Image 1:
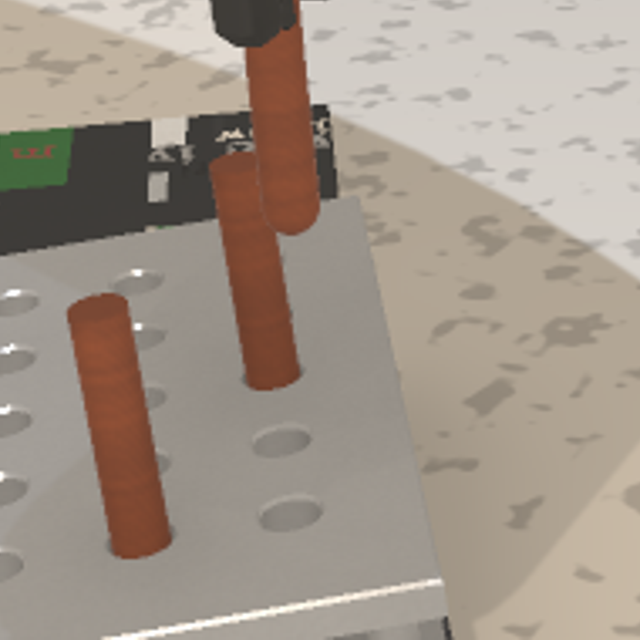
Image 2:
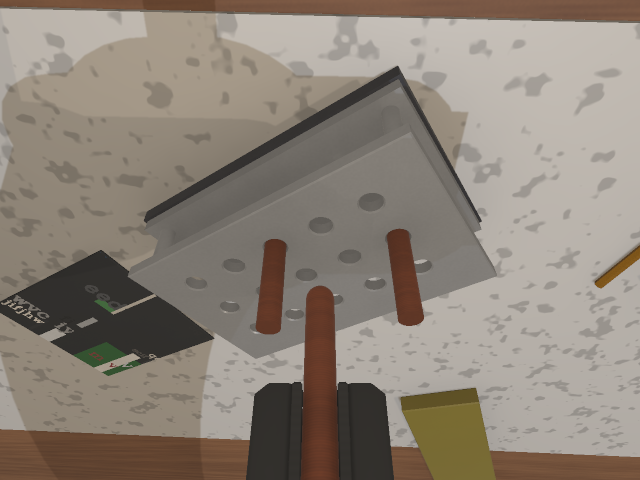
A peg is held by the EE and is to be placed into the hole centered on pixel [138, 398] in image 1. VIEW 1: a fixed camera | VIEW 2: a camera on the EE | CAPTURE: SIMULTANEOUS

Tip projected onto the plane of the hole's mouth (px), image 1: [328, 445]
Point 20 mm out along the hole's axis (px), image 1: [108, 236]
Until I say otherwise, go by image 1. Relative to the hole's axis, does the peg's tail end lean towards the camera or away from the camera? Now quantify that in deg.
Towards, 2.1°
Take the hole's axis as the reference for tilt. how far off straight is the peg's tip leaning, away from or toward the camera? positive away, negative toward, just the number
+2.1°
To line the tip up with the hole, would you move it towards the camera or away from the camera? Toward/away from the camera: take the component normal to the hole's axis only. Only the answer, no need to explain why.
Away
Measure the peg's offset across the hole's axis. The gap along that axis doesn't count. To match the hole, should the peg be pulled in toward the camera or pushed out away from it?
Pushed out
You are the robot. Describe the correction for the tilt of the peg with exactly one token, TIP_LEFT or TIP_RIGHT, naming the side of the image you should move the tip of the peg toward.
TIP_RIGHT
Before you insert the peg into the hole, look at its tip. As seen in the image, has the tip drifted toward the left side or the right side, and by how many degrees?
The left side, 3.0 degrees
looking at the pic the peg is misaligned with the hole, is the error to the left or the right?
to the right
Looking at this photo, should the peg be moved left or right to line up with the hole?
It should be moved left.
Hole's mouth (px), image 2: [306, 275]
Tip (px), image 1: [293, 232]
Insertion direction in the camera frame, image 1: [0.14, 0.95, 0.28]
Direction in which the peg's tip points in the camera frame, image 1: [0.08, 0.95, 0.31]
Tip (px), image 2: [320, 289]
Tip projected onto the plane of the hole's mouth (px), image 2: [320, 210]
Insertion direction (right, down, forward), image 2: [0.00, -0.73, 0.68]
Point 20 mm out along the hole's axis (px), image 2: [304, 333]
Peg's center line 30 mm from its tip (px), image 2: [320, 422]
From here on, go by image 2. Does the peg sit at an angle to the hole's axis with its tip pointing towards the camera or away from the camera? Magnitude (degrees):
Away, 3.6°
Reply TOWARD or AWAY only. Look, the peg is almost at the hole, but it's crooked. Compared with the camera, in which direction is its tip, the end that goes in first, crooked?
AWAY
